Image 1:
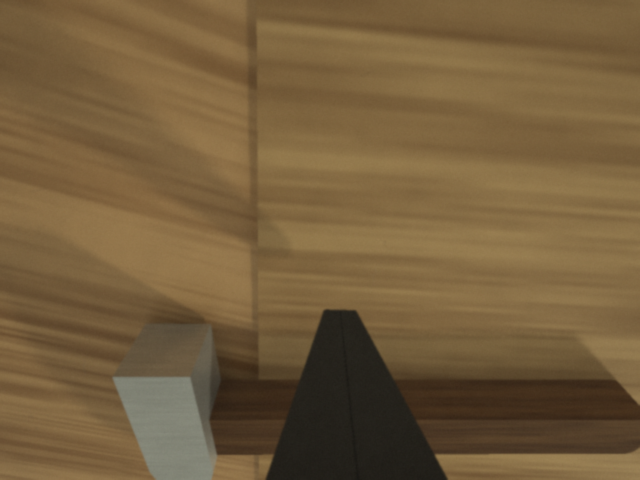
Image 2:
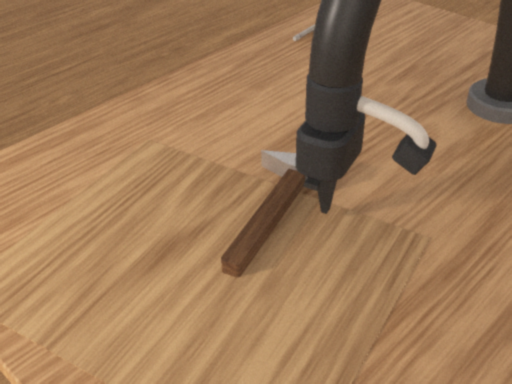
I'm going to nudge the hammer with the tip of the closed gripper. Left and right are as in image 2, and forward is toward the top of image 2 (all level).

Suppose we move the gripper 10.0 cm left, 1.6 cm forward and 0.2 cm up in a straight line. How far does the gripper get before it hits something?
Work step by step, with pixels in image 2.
Path of the gripper's tip: [325, 211] to [233, 201]
Height above the table: 1.2 cm to 1.3 cm
After 4.2 cm, a finger hits the hammer at [281, 205].
Answer: About 4.2 cm
